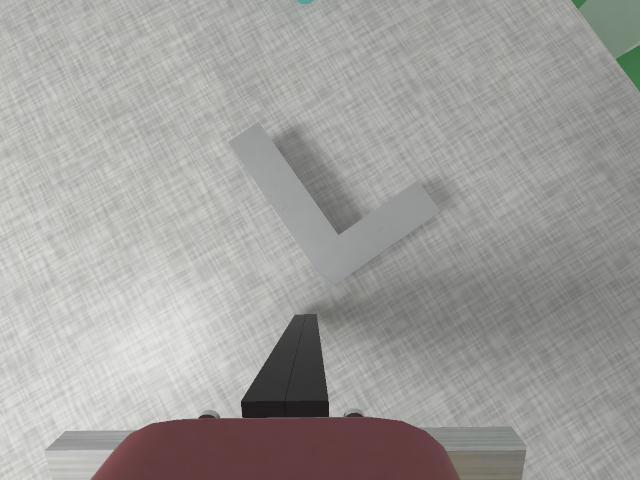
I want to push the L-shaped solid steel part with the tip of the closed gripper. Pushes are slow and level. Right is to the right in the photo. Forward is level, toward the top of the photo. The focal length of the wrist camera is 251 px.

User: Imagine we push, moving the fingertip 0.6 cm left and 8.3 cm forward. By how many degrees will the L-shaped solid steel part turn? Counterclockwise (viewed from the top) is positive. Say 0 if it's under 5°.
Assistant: -16
